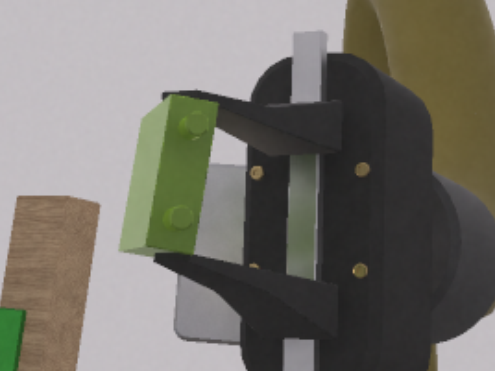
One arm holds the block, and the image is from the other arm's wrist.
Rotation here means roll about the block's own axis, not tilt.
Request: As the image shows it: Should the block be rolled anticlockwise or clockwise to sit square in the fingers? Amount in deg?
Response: 6° anticlockwise

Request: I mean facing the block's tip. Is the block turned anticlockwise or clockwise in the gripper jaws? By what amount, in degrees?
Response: 6° clockwise
